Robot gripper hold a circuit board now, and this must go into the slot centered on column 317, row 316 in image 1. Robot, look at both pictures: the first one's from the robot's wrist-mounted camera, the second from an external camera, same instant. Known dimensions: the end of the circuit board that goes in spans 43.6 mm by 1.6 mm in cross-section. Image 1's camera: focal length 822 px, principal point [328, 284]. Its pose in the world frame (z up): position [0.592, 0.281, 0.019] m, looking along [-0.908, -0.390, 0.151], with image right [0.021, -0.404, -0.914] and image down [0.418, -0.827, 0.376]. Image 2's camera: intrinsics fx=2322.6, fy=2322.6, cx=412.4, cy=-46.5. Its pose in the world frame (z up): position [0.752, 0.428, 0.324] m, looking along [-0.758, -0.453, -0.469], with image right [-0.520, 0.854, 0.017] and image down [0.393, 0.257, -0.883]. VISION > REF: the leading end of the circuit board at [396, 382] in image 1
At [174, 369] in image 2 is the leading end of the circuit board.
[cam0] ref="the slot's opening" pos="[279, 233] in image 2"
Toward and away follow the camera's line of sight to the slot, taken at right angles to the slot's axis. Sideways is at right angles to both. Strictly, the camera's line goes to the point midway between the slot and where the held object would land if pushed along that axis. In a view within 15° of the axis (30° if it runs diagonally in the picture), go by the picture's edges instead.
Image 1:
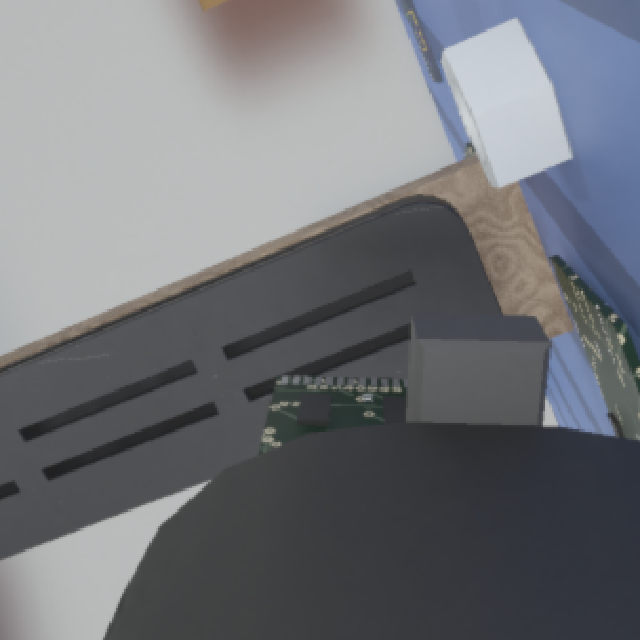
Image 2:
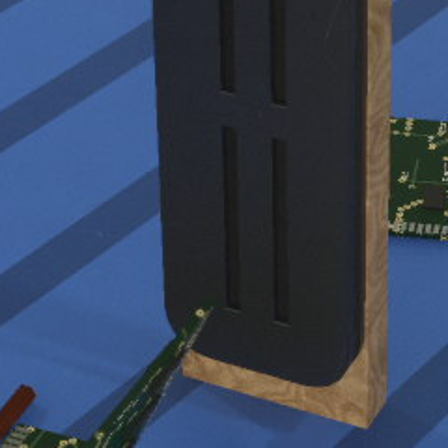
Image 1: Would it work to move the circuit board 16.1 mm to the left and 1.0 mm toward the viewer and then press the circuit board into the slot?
Not yet. Twist the circuit board 25 degrees anticlockwise, as seen from its tail end. Then make that move, and slide it straight in.
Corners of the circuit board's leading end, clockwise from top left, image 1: [279, 374], [515, 381], [514, 389], [279, 382]
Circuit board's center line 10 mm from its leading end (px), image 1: [398, 405]
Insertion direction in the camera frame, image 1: [0.04, -0.29, 0.96]
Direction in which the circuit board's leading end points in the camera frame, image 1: [0.04, -0.29, 0.96]
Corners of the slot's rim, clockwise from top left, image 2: [271, 138], [285, 141], [287, 325], [273, 321]
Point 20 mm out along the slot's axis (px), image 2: [234, 287]
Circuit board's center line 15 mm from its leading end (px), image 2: [136, 414]
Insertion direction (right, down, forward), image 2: [0.39, -0.43, 0.82]
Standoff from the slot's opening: 32.0 mm
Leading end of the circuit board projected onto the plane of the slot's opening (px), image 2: [247, 281]
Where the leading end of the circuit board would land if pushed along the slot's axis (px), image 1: [390, 322]
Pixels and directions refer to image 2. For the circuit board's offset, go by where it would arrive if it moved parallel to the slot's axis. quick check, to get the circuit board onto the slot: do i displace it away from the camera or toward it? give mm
toward the camera, 16.0 mm
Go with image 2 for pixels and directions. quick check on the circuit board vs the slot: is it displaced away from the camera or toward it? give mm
away from the camera, 16.0 mm
